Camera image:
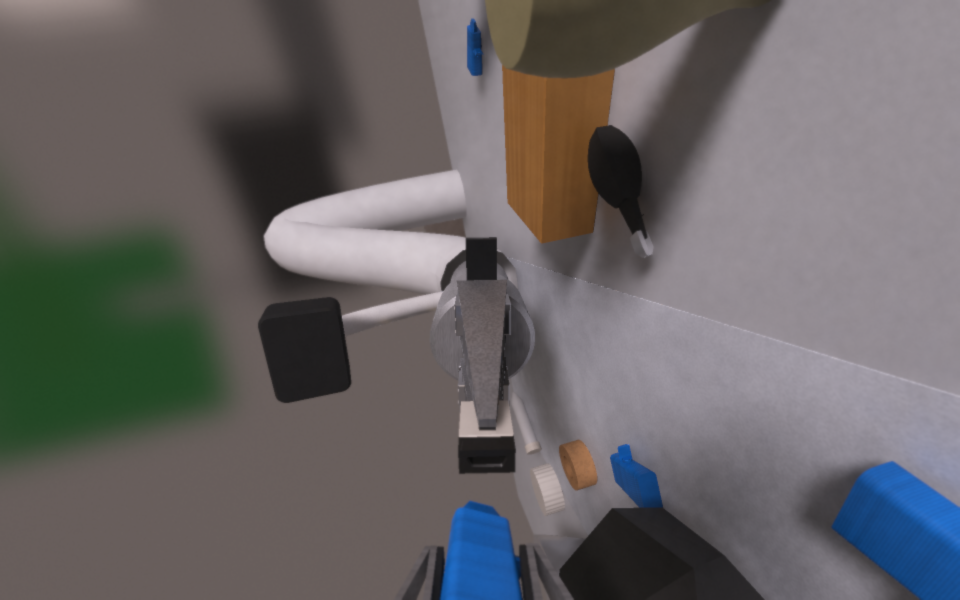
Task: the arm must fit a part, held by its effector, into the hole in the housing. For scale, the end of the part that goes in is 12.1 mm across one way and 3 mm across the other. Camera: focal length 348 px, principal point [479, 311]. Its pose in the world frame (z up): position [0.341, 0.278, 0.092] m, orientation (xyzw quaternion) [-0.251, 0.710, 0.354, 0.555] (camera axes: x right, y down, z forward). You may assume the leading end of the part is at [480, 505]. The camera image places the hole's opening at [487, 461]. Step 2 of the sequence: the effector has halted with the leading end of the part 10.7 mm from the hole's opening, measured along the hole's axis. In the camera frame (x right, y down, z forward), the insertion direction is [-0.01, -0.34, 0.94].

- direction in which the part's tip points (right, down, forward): [-0.01, -0.34, 0.94]
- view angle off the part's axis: 49 degrees
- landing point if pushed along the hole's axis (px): [479, 478]
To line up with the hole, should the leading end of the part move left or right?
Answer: right
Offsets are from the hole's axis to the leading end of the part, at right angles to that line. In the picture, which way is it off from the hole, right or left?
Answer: left
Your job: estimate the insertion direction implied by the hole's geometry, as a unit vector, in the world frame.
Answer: [0.83, 0.52, -0.19]
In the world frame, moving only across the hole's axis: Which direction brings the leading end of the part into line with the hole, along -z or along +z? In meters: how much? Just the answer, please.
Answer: -z, 0.0035 m
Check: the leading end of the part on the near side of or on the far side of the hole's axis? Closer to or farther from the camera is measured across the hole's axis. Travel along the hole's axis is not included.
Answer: far side
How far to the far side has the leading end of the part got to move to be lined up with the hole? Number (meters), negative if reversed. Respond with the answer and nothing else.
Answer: -0.0070
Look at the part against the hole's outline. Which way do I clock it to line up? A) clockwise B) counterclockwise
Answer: B
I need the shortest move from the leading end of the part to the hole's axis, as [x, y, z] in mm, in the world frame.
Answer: [2.9, -5.9, -3.5]
